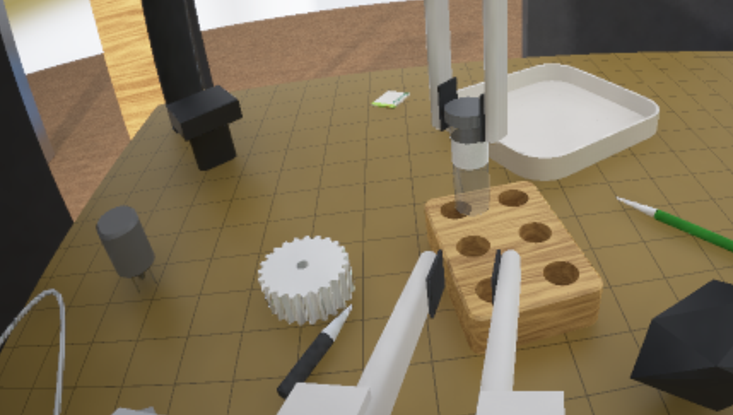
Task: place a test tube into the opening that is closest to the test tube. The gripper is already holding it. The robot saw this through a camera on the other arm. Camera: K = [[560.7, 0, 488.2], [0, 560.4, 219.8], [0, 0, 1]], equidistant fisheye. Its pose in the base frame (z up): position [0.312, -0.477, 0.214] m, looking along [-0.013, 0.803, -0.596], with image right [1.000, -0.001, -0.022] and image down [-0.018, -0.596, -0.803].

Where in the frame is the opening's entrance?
[473, 246]
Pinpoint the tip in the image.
[472, 206]
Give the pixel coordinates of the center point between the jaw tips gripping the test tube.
[469, 131]
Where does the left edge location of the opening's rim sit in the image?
[456, 246]
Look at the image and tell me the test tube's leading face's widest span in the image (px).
31 px
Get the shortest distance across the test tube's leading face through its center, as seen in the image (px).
18 px
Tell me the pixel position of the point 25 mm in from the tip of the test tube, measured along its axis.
[470, 164]
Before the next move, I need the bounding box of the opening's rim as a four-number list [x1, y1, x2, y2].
[456, 235, 490, 257]
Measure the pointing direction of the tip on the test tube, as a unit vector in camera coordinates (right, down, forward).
[0.02, 0.80, 0.60]
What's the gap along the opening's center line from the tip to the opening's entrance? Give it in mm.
25.2 mm
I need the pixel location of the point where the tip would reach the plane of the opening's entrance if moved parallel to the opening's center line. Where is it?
[474, 245]
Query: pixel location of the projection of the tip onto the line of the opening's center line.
[471, 207]
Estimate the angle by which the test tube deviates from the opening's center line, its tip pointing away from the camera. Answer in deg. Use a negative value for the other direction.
0.0
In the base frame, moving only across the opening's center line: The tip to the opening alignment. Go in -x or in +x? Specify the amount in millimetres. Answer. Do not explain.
-x, 0.6 mm
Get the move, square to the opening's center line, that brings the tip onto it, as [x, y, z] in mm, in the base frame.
[-0.6, -0.5, 0.0]
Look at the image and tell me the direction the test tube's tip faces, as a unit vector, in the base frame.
[0.00, 0.00, -1.00]
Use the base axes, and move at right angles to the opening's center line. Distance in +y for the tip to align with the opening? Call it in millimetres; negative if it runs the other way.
-0.5
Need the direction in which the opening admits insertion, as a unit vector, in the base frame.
[0.00, 0.00, -1.00]
